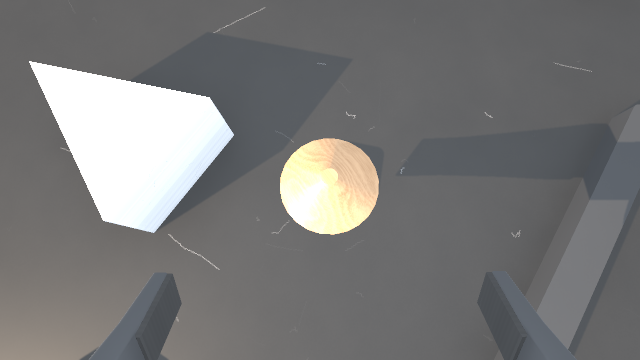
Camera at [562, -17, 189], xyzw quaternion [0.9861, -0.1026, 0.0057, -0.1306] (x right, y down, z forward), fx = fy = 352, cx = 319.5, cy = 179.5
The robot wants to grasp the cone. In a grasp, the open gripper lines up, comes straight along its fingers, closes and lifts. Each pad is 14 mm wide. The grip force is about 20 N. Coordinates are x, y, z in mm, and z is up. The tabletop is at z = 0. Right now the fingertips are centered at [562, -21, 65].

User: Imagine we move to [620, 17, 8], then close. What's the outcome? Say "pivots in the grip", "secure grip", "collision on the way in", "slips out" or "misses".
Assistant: collision on the way in

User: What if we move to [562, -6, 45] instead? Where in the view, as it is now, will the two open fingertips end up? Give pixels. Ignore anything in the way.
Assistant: [194, 247] and [447, 246]

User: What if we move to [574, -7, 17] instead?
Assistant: [238, 248] and [451, 246]
